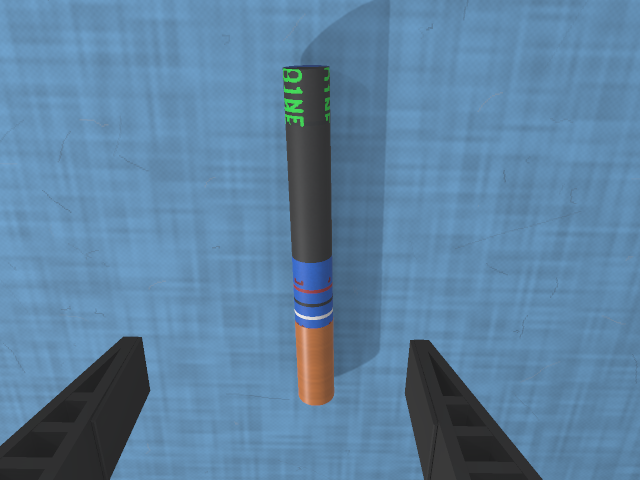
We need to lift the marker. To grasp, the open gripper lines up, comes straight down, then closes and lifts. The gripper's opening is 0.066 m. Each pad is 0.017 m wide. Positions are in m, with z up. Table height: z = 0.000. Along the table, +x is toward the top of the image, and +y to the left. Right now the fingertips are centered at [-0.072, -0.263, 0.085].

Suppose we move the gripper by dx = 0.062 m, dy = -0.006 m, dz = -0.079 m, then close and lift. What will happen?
It's held firmly, and lifts cleanly.

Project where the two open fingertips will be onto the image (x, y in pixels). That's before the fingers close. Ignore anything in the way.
[211, 76] and [400, 78]

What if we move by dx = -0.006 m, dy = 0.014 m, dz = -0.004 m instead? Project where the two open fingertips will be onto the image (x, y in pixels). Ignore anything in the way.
[102, 372] and [352, 375]

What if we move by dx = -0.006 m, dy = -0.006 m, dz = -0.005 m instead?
[177, 371] and [425, 373]
